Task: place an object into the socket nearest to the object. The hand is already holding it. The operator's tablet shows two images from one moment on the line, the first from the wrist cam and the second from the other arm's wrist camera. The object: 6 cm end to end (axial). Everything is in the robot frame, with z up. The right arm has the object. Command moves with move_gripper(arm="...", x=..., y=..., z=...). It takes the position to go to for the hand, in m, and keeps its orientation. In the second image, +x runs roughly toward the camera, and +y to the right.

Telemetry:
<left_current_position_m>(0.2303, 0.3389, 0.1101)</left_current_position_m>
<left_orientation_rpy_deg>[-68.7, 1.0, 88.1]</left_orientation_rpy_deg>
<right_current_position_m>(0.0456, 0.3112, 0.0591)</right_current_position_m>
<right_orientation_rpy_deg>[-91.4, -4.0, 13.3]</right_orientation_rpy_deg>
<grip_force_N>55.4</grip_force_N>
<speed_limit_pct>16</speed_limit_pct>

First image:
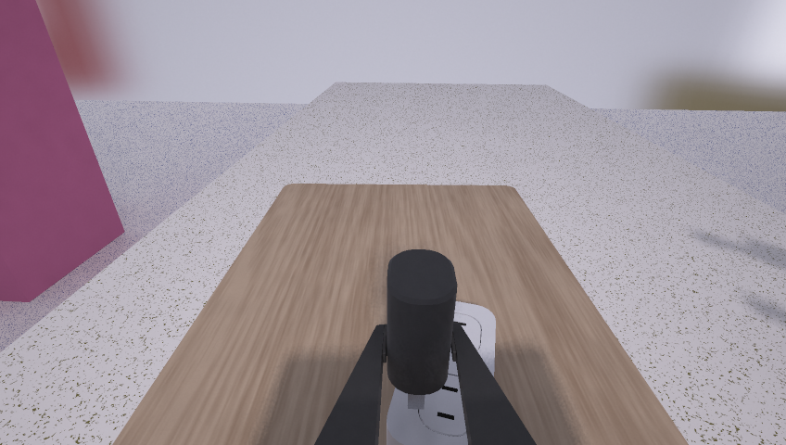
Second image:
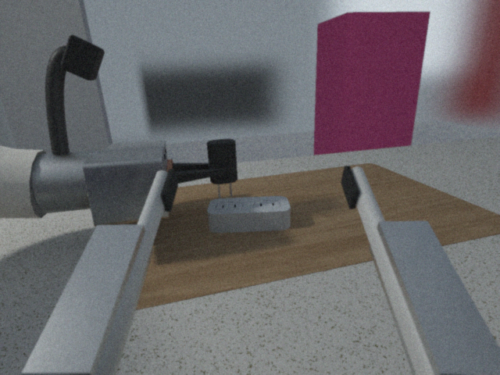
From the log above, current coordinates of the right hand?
(0.0456, 0.3112, 0.0591)
